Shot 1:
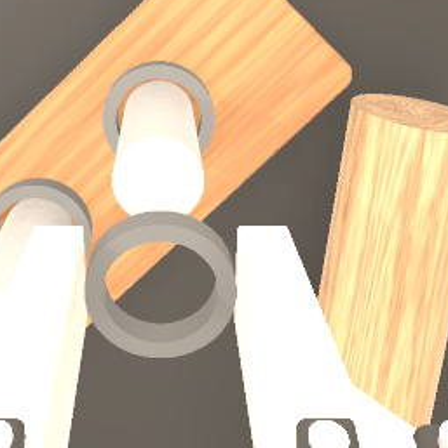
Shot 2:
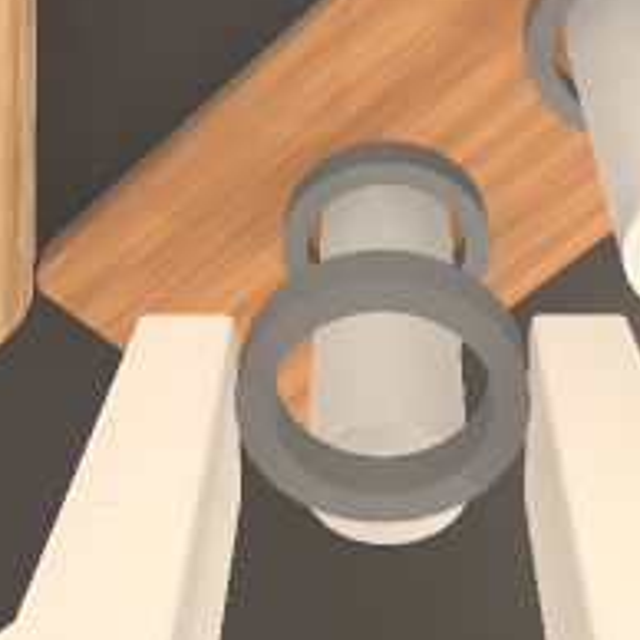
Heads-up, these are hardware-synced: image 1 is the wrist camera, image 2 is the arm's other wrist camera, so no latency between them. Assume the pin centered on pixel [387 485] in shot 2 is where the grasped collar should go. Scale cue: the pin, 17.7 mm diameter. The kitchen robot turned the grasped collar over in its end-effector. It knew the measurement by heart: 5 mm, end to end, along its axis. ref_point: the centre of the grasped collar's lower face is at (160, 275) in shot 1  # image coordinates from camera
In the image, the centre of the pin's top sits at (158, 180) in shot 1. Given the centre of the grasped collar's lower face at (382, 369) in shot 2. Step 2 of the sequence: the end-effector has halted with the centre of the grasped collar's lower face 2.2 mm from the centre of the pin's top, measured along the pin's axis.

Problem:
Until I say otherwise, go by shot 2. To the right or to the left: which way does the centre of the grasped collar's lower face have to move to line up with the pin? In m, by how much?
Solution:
Right, 0.0004 m
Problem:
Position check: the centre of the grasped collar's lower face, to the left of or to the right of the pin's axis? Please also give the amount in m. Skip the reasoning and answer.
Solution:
Left, 0.0004 m
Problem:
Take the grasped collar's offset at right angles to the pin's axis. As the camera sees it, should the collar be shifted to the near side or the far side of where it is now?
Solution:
the far side
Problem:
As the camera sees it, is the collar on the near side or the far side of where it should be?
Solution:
the near side
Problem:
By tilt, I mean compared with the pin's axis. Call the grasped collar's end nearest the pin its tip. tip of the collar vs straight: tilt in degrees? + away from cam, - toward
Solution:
+5°
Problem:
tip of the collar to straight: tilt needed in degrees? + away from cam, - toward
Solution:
-5°
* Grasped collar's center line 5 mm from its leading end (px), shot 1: (160, 292)
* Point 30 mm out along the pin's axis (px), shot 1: (157, 262)
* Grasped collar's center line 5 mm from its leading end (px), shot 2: (382, 405)
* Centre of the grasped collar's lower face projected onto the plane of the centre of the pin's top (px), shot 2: (382, 353)
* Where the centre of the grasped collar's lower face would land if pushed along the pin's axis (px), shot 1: (160, 269)
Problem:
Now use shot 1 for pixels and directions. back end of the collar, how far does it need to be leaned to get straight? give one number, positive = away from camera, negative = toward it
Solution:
-5°
